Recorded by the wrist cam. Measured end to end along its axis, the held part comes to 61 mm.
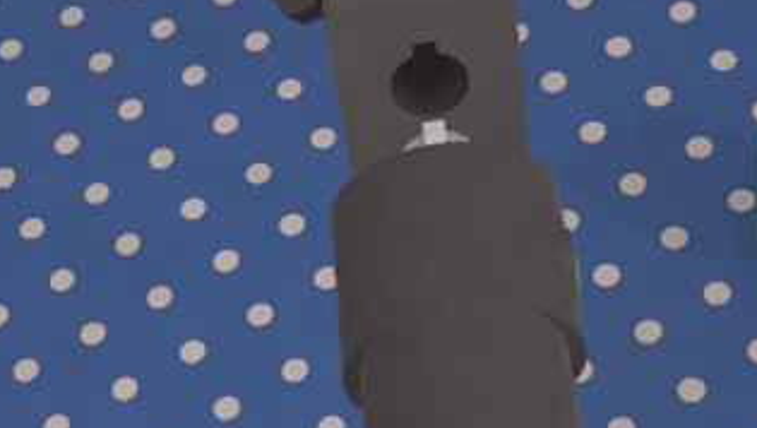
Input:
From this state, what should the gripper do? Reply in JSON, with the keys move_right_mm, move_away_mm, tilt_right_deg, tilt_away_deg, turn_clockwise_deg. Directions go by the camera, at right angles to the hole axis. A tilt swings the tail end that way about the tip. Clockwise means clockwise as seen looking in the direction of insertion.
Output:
{"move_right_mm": 0.0, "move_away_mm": 0.0, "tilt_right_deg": 0, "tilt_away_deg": 0, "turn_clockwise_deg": 0}

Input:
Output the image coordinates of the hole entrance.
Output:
(429, 84)

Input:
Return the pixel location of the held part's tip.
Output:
(438, 159)

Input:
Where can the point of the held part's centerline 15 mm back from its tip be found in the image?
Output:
(457, 309)

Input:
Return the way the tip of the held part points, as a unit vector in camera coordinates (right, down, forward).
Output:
[-0.05, -0.78, 0.63]

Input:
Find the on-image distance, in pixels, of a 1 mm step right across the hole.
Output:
13.9

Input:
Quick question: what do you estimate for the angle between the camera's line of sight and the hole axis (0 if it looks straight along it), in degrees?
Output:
39

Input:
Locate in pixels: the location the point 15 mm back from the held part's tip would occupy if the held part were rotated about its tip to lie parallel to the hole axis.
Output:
(457, 309)

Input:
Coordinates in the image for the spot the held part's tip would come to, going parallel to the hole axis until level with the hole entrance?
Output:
(429, 85)

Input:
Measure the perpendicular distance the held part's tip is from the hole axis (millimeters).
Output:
0
